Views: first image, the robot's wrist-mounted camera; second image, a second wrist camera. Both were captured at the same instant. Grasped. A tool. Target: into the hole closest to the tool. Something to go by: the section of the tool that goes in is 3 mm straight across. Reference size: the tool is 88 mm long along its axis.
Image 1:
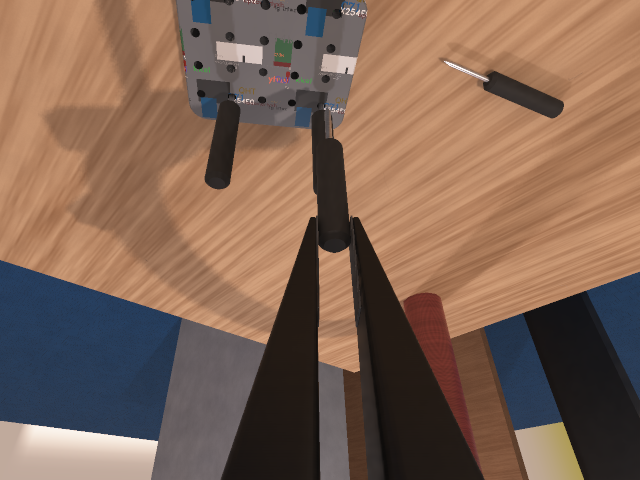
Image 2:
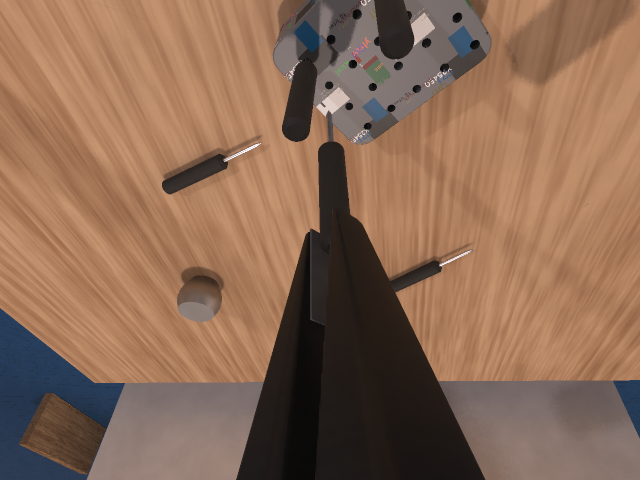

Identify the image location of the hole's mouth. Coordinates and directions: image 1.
(325, 79)
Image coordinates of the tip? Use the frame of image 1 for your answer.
(327, 107)
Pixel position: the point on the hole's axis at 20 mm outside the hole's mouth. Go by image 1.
(327, 101)
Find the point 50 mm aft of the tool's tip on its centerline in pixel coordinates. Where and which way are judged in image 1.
(330, 173)
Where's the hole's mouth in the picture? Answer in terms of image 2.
(329, 85)
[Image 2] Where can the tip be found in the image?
(328, 110)
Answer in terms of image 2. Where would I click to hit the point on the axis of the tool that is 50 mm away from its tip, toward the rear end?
(332, 176)
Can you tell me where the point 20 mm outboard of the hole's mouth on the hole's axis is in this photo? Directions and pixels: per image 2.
(327, 103)
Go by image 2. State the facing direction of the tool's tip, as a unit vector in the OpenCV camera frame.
[0.00, -0.75, 0.66]
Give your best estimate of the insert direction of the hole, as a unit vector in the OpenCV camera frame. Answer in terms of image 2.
[0.07, -0.73, 0.68]
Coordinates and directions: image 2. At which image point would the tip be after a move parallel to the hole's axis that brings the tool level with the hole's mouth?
(330, 85)
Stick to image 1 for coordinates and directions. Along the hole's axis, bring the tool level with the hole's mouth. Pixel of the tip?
(325, 77)
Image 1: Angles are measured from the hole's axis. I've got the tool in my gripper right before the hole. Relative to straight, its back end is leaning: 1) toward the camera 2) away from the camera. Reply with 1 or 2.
1
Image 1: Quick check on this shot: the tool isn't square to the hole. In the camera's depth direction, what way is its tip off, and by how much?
Away from the camera, 4.4°
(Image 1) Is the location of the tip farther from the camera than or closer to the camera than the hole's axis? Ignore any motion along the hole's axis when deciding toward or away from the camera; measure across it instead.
closer
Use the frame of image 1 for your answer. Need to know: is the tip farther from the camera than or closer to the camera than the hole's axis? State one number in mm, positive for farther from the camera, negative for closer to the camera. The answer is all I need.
-0.8
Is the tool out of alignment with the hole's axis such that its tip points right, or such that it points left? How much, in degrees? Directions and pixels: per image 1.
right, 0.4°
